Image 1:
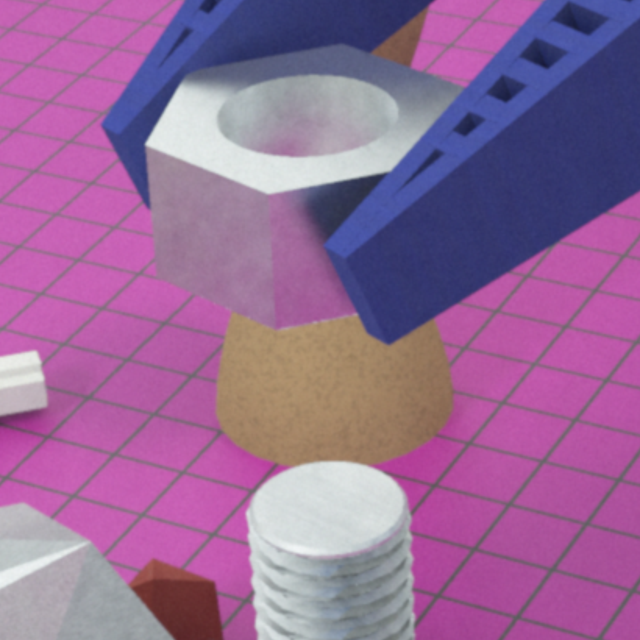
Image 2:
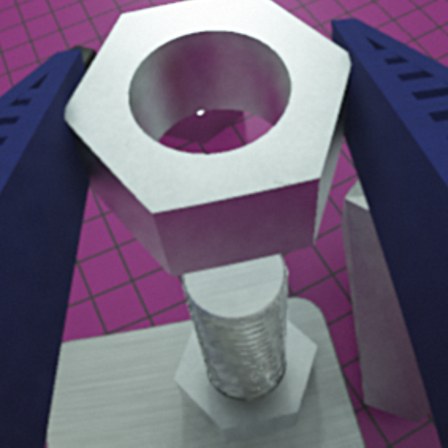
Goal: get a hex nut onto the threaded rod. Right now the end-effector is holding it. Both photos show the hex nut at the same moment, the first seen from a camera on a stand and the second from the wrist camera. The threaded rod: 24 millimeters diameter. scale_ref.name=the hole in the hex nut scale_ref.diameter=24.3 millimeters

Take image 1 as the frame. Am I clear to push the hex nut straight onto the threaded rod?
Yes. It's lined up and straight, so guide it straight on.
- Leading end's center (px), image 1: (313, 249)
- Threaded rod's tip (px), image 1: (328, 504)
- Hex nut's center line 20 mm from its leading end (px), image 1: (307, 117)
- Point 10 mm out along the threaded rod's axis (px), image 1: (324, 447)
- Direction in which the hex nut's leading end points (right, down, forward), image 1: [0.07, 0.85, 0.53]
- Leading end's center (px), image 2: (219, 164)
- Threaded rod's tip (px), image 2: (233, 272)
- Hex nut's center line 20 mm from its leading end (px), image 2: (209, 88)
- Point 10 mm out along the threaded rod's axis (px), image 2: (231, 252)
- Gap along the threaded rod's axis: 42.7 mm
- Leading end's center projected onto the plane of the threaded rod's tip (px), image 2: (233, 272)
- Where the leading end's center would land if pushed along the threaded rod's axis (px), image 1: (328, 504)
